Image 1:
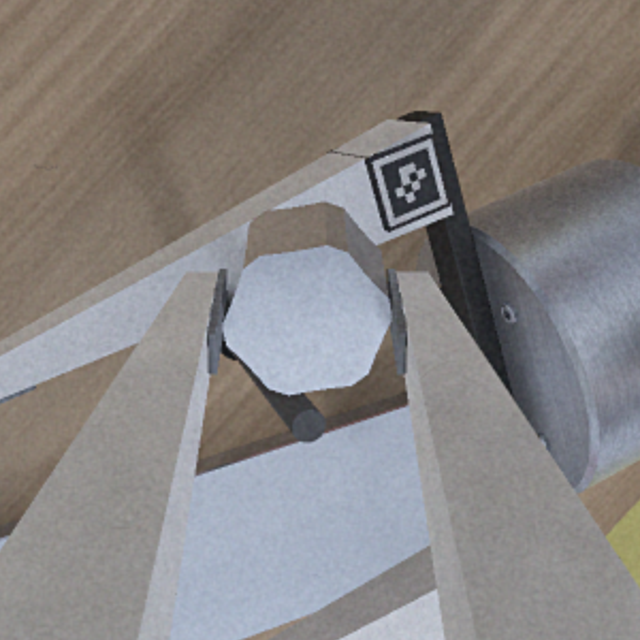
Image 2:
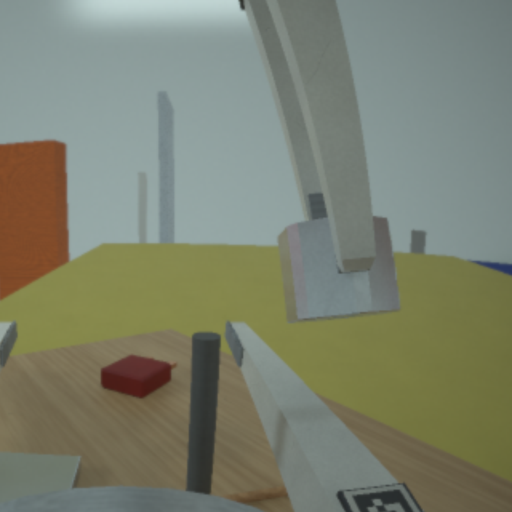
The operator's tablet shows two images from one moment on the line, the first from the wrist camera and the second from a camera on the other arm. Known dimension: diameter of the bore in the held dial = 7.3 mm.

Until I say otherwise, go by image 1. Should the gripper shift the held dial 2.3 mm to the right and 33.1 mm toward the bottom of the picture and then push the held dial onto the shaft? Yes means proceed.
No. Swing the held dial's back end 17° to the right and 9° toward the top of the picture, pivoting on its leading end. Then make that move, and slide it straight on.
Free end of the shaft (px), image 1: (309, 426)
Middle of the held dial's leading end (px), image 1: (307, 271)
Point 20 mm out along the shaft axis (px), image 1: (341, 466)
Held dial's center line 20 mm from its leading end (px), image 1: (307, 318)
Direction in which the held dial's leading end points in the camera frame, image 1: [0.00, -0.40, 0.92]
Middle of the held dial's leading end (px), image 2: (343, 317)
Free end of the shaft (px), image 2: (206, 335)
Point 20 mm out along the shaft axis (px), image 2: (208, 253)
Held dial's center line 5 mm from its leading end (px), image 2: (341, 296)
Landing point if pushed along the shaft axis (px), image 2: (341, 341)
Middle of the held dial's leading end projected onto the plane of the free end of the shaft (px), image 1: (297, 264)

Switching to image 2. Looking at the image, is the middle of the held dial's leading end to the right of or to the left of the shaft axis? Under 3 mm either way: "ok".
Right
